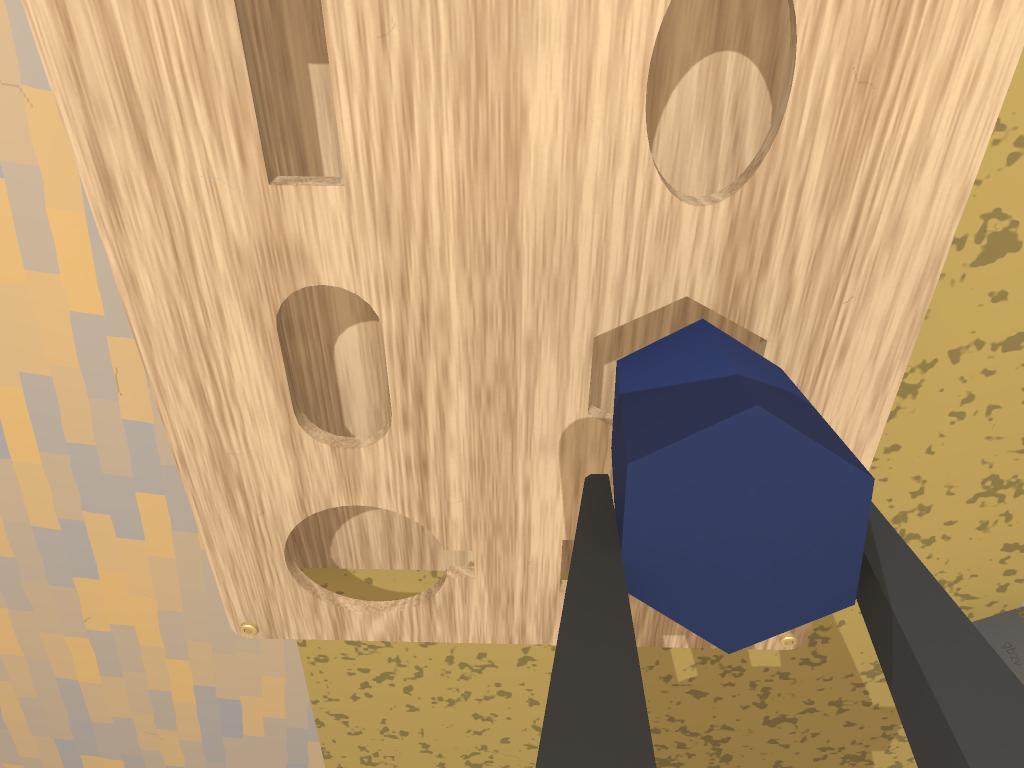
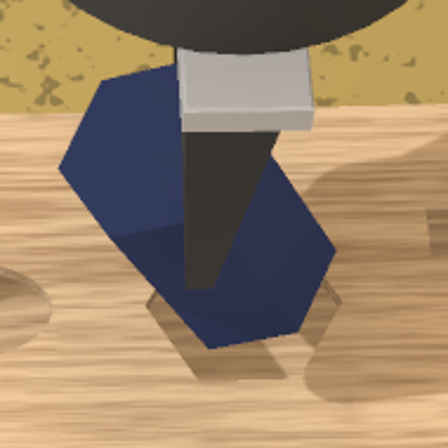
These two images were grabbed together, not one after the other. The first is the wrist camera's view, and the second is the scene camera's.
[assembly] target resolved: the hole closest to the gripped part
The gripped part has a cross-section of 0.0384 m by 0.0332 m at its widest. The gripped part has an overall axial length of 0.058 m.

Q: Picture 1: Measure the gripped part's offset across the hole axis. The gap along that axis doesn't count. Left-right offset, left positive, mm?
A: -3 mm
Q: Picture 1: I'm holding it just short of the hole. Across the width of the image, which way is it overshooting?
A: To the right.
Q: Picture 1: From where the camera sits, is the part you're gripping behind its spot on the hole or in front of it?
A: Behind
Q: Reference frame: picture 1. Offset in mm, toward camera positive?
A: -1 mm
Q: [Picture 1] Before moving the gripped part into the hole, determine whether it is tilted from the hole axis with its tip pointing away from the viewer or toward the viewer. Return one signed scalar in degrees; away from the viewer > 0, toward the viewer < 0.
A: 22
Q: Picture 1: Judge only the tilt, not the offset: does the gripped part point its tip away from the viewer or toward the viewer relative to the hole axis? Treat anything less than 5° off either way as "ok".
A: Away
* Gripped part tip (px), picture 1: [694, 409]
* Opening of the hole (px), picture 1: [674, 378]
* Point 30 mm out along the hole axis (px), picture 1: [695, 475]
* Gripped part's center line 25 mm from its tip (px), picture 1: [710, 451]
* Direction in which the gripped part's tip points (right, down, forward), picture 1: [0.10, -0.27, 0.96]
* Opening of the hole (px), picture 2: [243, 303]
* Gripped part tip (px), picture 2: [247, 268]
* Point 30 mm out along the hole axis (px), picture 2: [253, 231]
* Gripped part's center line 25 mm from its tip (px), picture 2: [209, 219]
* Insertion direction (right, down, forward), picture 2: [0.00, 0.44, 0.90]
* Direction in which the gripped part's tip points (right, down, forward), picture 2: [0.36, 0.33, 0.87]
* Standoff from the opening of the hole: 10 mm
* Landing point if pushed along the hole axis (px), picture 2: [244, 291]
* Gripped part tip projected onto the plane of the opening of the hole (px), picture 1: [687, 380]
